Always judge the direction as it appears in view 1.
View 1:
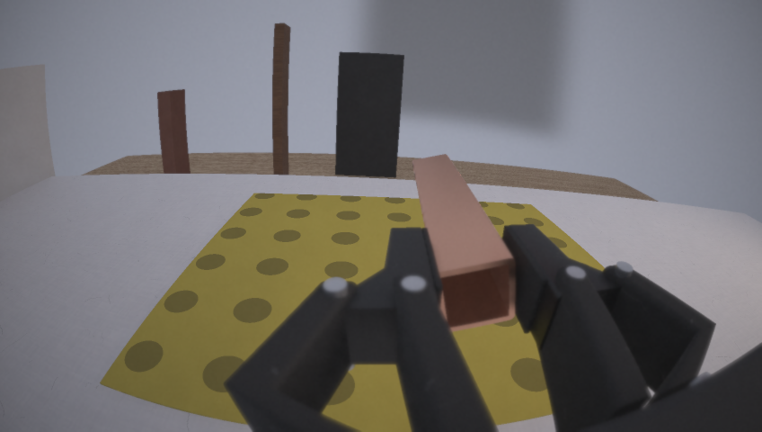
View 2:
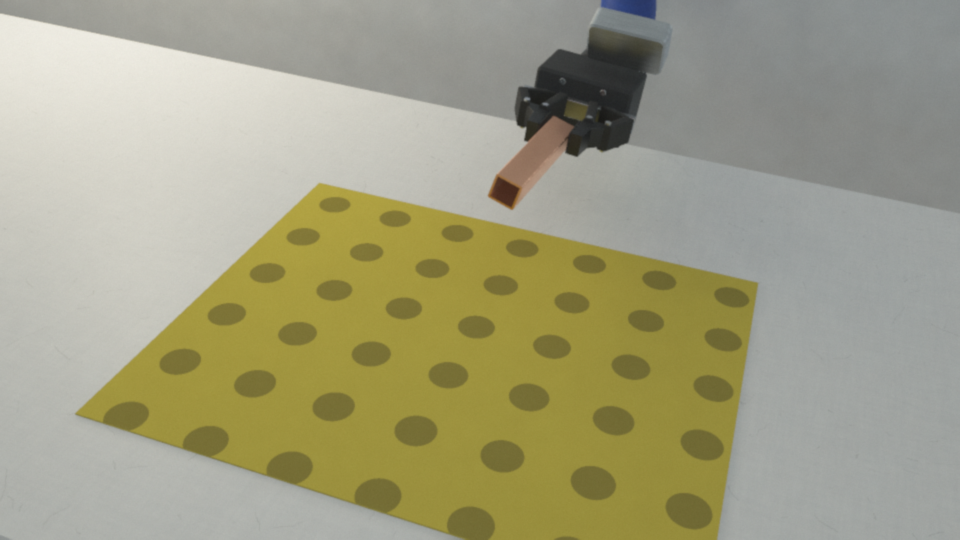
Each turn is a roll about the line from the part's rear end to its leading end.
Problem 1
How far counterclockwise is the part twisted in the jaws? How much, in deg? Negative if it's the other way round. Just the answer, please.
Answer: 11
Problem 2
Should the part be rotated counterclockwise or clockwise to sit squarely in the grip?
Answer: Clockwise
